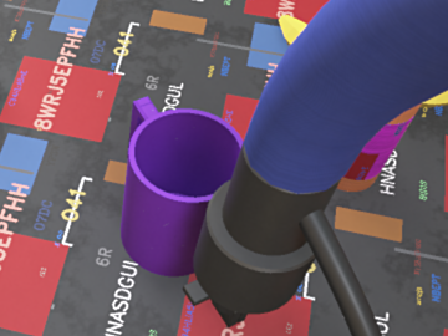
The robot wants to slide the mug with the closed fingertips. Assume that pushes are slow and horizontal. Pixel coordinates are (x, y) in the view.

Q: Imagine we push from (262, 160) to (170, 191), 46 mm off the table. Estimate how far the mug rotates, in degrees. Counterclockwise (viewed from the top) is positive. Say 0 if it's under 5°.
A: 0
